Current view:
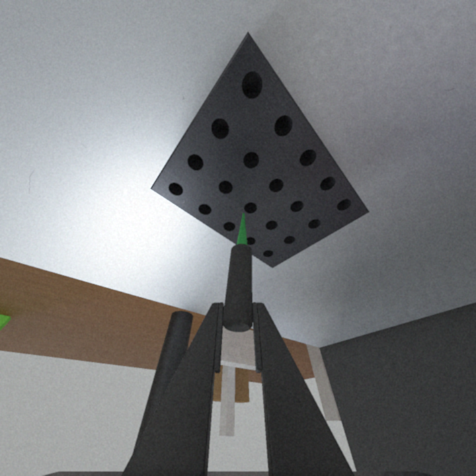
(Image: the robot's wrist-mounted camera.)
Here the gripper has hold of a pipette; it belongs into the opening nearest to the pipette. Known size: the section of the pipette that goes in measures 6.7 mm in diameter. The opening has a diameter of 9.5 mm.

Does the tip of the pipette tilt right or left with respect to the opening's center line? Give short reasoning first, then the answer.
Tip at (243, 213)
50 mm back along its center line: (240, 271)
If it were straight, that would be at (246, 271)
The difference has a component of 5.7 px left
At about 1.99 px/mm, that's 5.7 / 1.99 = 2.9 mm
Its rear end leans asin(2.9 / 50) = 3° that way, so its tip points right
Final answer: Right
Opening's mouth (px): (250, 208)
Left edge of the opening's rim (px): (244, 208)
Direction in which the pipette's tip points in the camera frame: [0.06, -0.68, 0.73]
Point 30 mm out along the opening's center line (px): (253, 236)
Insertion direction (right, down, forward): [0.00, -0.68, 0.73]
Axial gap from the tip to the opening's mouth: 2.7 mm
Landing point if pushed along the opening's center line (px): (243, 211)
